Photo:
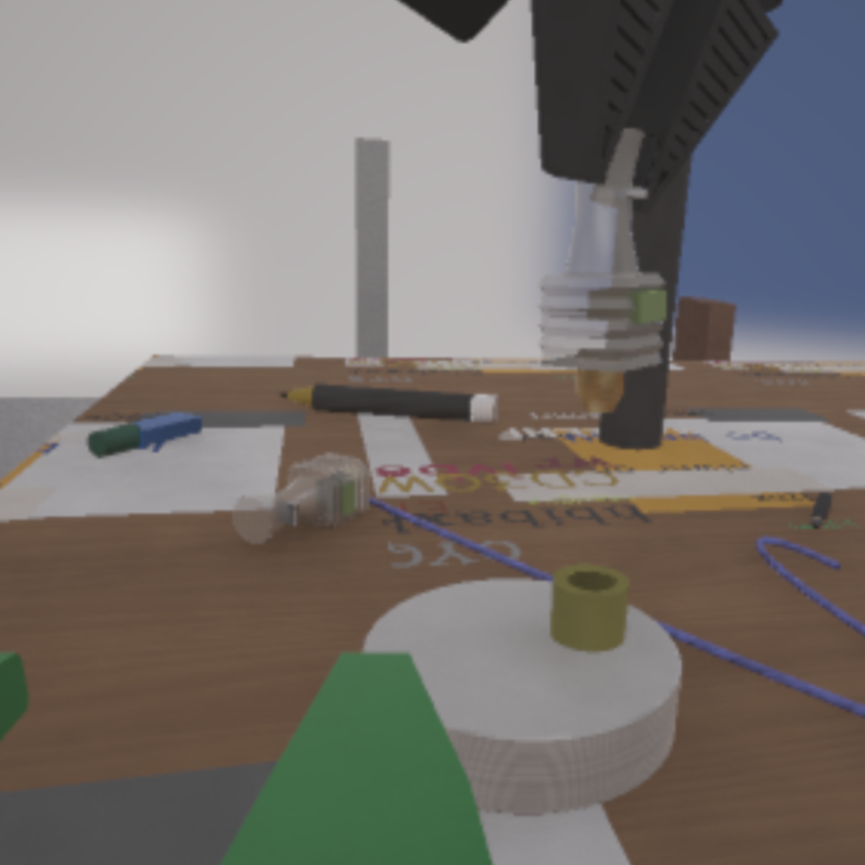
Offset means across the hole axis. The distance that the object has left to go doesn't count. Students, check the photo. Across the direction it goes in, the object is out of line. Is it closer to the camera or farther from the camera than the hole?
Farther

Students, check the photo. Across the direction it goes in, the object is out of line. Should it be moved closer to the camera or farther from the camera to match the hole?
Closer

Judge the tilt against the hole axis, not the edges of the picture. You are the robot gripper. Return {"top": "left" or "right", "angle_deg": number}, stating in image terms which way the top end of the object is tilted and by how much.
{"top": "left", "angle_deg": 3}

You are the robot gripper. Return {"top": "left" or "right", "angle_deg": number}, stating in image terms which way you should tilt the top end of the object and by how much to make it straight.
{"top": "right", "angle_deg": 3}

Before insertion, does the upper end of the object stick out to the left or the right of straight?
left
